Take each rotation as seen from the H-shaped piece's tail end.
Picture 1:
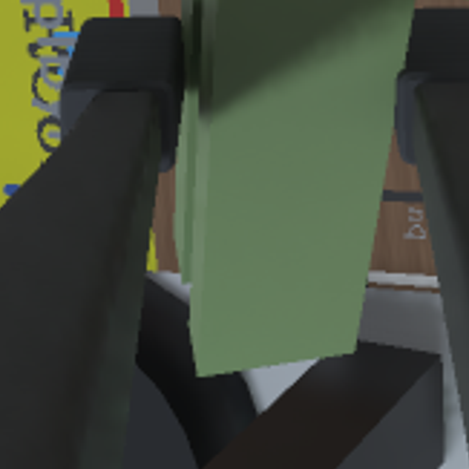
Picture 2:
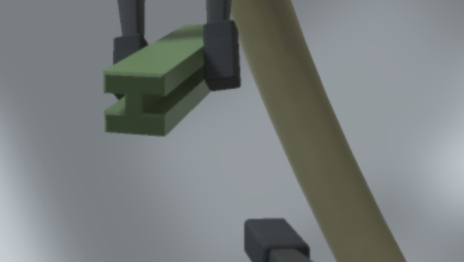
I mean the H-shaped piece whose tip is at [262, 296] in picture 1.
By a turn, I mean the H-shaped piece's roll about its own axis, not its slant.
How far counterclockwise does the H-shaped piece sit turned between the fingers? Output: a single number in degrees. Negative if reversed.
9
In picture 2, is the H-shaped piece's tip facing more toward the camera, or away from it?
Toward
